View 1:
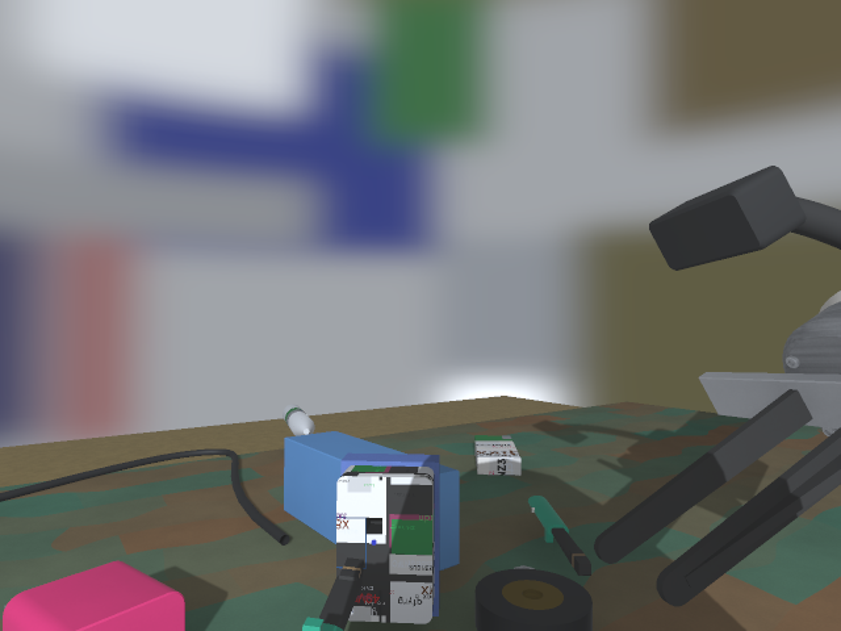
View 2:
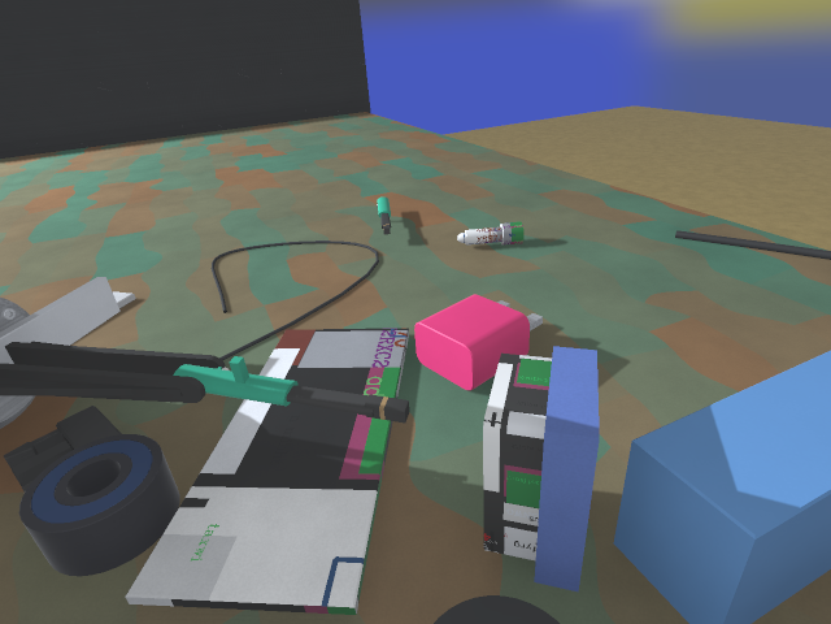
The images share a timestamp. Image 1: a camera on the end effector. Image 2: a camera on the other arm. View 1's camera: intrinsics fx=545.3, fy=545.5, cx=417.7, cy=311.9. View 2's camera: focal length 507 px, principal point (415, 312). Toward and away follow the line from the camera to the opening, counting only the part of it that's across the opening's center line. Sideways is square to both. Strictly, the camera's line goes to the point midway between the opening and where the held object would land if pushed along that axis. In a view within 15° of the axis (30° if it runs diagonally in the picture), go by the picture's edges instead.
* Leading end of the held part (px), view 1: (355, 567)
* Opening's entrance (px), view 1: (374, 526)
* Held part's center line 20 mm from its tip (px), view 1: (343, 595)
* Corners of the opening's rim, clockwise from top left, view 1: (365, 517), (382, 517), (382, 534), (365, 534)
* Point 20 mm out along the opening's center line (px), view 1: (364, 548)
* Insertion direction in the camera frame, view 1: [0.07, 0.02, 1.00]
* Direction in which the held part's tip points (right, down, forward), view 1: [0.05, 0.07, 1.00]
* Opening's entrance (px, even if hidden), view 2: (495, 422)
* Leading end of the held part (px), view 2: (407, 411)
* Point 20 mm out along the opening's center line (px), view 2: (433, 413)
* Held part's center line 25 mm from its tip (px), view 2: (337, 400)
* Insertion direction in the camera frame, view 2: [0.96, 0.08, -0.28]
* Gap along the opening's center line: 29.5 mm
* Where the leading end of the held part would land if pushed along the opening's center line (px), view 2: (495, 424)
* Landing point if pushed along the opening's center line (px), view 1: (370, 531)
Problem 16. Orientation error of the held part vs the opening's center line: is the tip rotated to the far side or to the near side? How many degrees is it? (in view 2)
2.9° to the far side
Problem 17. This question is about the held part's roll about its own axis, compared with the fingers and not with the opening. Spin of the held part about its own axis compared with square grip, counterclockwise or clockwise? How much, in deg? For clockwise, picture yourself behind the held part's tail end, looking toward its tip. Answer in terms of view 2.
5.9° clockwise
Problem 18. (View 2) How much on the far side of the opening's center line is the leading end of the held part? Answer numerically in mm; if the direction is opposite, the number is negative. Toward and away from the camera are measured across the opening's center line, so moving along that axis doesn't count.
2.5
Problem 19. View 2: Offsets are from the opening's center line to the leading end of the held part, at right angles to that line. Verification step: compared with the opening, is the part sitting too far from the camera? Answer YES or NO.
YES
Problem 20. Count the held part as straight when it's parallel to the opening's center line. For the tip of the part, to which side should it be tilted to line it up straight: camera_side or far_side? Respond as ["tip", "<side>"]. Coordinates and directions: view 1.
["tip", "camera_side"]
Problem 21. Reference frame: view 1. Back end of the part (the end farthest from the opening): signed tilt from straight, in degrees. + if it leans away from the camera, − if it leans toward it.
-3.1°
